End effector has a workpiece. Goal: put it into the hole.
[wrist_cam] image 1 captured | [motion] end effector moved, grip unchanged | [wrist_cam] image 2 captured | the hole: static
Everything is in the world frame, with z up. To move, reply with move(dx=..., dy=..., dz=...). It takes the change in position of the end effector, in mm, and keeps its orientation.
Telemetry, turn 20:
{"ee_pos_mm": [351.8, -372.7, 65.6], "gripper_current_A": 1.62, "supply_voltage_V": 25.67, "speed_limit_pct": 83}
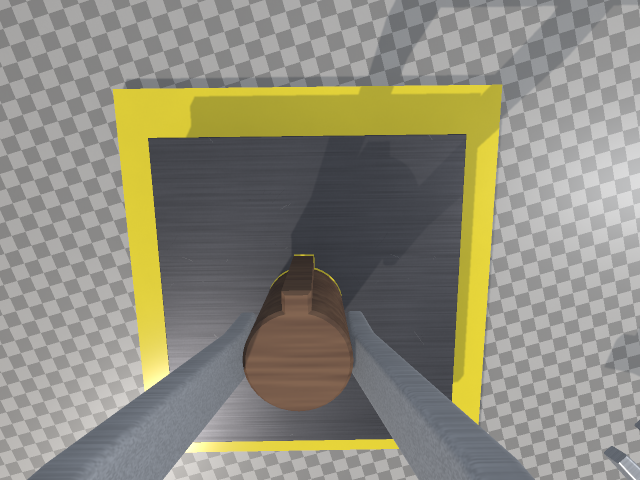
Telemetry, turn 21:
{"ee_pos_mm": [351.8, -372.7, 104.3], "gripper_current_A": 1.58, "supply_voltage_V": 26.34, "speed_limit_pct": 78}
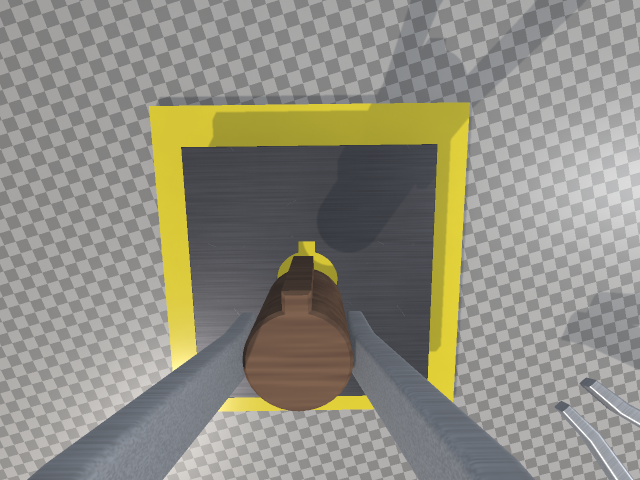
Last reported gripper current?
1.58 A

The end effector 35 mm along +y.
move(dx=0.0, dy=35.0, dz=0.0)
